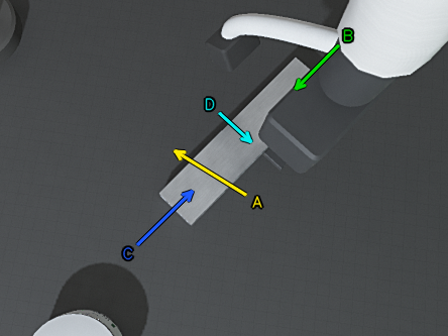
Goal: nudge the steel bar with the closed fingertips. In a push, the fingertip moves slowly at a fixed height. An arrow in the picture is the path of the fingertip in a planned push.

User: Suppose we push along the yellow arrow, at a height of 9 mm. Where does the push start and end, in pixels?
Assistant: From (245, 194) to (175, 151)

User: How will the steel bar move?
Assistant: It slides, and turns clockwise by about 35° (seen from above).
